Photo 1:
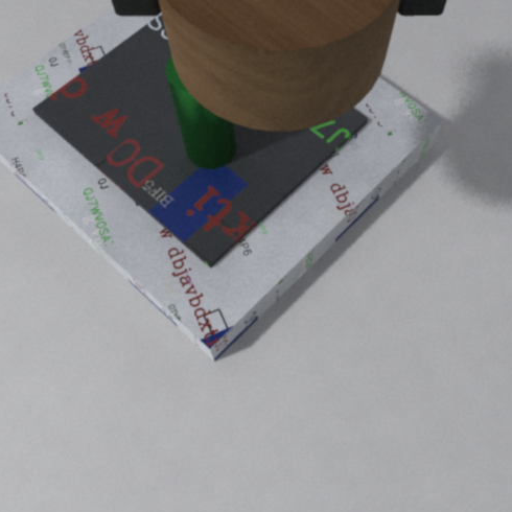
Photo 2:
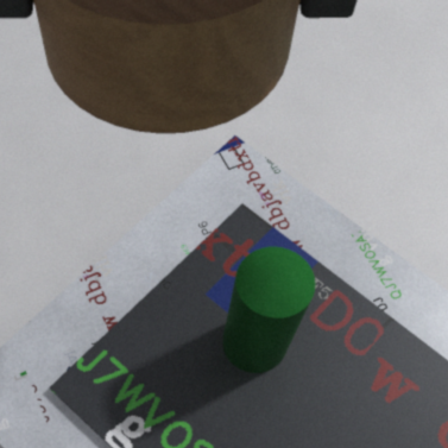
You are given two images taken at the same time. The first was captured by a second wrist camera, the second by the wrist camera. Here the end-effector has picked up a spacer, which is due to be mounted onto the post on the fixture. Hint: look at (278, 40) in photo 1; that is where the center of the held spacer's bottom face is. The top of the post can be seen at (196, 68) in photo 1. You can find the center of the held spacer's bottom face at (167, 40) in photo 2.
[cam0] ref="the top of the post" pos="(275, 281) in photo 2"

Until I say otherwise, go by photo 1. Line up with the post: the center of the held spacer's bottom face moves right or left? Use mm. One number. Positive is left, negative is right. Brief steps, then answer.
Bottom at (278, 40), post at (196, 68)
Gap along the axis ≈ 32.8 mm
Pushed straight on, it lands at (279, 153)
Its miss has a component of 73.3 px right
Scale that way ≈ 4.12 px/mm
Offset = 73.3 / 4.12 = 17.8 mm
Answer: 17.8
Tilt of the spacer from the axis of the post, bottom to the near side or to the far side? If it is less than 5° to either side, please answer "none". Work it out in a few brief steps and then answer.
If it were straight, the spacer would be seen about 47° from end-on
It's seen about 44° from end-on
Its rear end leans 47 - 44 = 3° to the near side, so its bottom points to the far side
Answer: none
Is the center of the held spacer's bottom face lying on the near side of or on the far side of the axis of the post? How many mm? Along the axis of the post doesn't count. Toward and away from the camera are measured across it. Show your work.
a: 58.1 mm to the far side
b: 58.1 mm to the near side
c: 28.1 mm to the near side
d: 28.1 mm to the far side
Photo 1: bottom at (278, 40), post at (196, 68)
Photo 2: bottom at (167, 40), post at (275, 281)
Let g be the gap along the axis, d the offset away from photo 1's camera, and s the offset to the right in photo 1
s ≈ 17.8 mm
In photo 1 it looks 2.4 mm out along the axis: 0.71 g + 0.71 d - 0.06 s = 2.4
In photo 2 it looks 30.8 mm out along the axis: 0.48 g - 0.78 d - 0.39 s = 30.8
Solving: g = 33.0 mm, d = -28.1 mm
Answer: c
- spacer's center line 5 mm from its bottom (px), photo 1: (279, 18)
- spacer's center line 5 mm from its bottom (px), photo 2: (167, 12)
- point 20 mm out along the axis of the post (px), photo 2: (294, 224)
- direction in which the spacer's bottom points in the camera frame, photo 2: [0.00, 0.40, 0.92]
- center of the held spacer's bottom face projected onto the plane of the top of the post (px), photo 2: (167, 170)
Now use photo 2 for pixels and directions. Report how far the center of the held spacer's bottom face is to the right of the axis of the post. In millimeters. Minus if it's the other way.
-24.3
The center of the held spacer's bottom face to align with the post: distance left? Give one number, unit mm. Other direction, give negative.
-24.3
